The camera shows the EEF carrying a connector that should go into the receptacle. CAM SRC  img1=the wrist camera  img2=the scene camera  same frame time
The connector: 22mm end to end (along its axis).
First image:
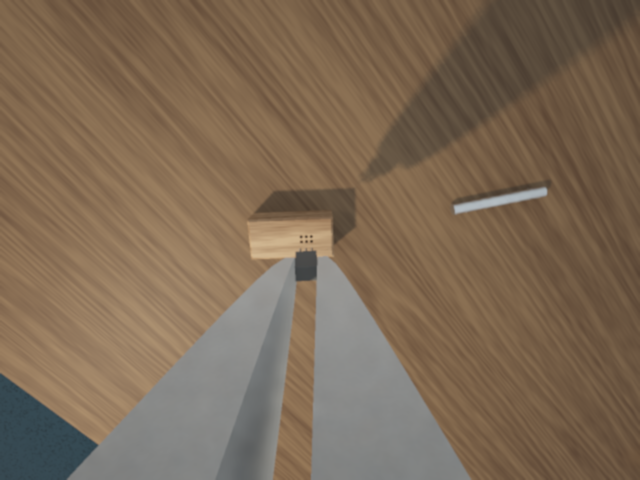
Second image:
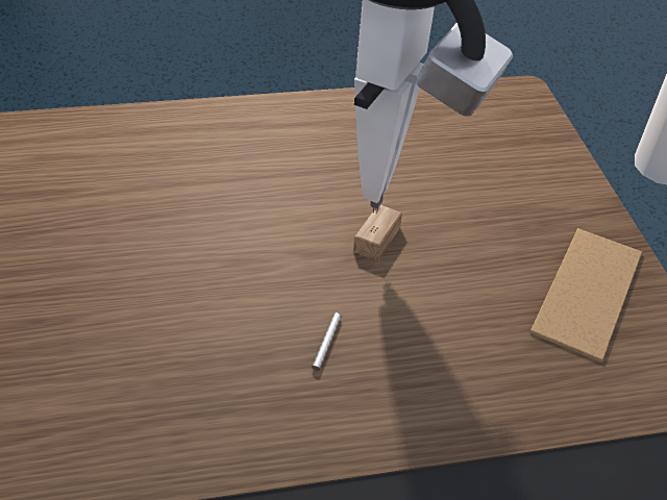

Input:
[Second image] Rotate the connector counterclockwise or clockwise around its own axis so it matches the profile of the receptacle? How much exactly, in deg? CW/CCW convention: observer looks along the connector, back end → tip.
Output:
0°
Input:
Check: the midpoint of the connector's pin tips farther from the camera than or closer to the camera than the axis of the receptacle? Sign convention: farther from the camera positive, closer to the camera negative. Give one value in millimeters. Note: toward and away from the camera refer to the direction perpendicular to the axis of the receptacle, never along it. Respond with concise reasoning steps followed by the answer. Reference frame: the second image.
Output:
The second image: tip at (376, 210), receptacle at (374, 229)
The first image: tip at (306, 251), receptacle at (306, 239)
Let g be the gap along the axis, d the offset away from the second image's camera, and s the offset to the right in the second image
s ≈ 0.1 mm
In the second image it looks 14.1 mm out along the axis: 0.72 g + 0.69 d = 14.1
In the first image it looks 0.6 mm across the axis (right is positive): -0.86 d - 0.51 s = 0.6
Solving: g = 20.3 mm, d = -0.8 mm
So: -0.8
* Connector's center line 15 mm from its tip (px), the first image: (306, 265)
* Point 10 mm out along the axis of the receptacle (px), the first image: (305, 245)
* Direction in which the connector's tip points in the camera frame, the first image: [-0.05, -0.34, 0.94]
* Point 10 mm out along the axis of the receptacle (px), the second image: (375, 220)
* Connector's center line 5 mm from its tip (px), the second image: (376, 205)
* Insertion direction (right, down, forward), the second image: [-0.04, 0.69, 0.73]
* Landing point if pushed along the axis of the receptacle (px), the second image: (374, 230)
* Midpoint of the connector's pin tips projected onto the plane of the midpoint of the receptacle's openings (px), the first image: (307, 238)
